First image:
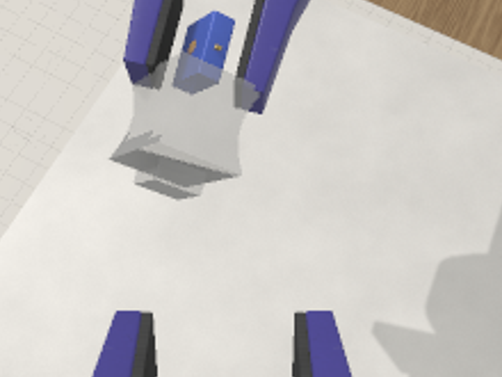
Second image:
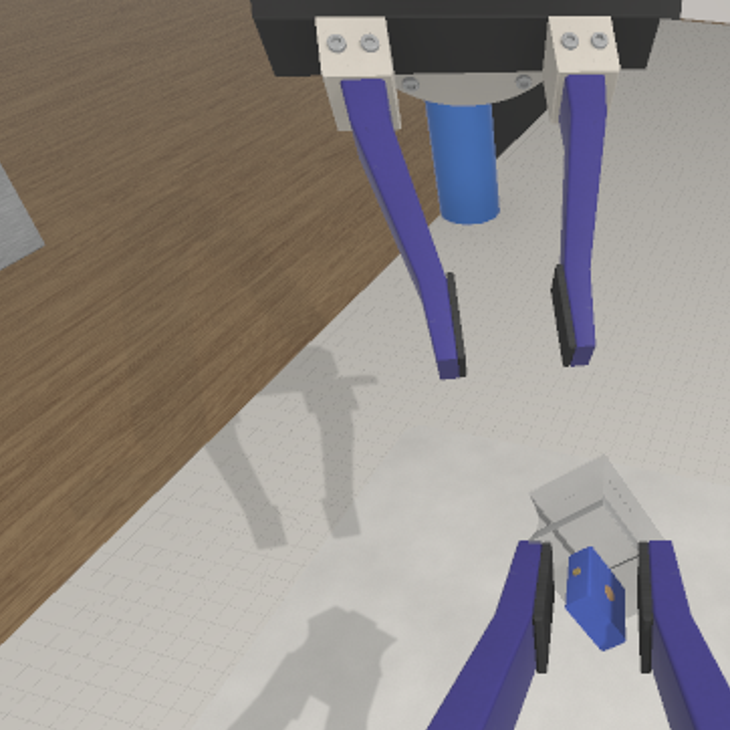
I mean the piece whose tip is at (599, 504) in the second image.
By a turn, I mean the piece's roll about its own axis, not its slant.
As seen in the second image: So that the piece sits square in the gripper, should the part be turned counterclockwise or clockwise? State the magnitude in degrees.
clockwise, 30.8 deg
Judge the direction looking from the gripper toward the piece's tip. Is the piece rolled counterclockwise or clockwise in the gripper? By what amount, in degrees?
counterclockwise, 30.8 deg
